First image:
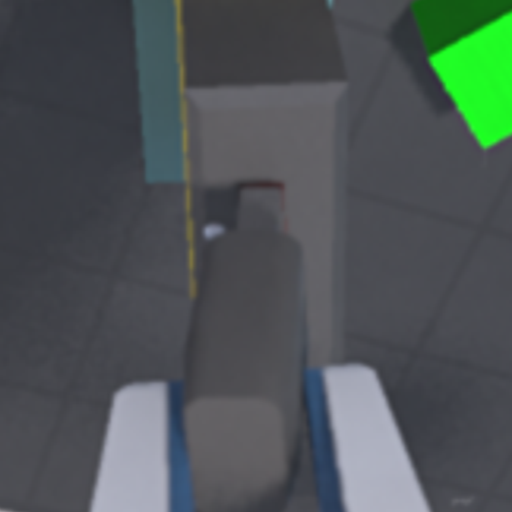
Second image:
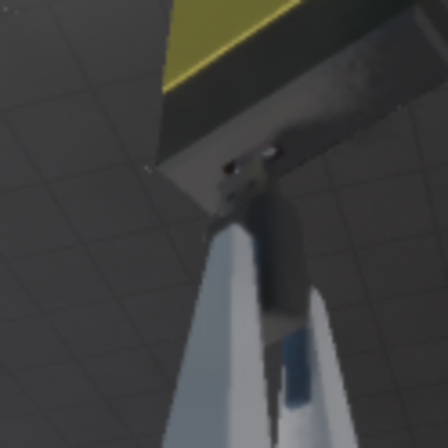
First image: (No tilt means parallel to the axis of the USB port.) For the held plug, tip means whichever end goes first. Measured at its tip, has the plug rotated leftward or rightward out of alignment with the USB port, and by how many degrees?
Rightward, 8°
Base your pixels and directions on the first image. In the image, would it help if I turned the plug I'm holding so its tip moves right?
No
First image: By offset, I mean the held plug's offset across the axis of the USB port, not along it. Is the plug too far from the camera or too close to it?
Too close to the camera, by 1.6 mm.
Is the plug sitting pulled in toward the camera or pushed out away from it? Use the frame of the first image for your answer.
Pulled in toward the camera, 1.6 mm.
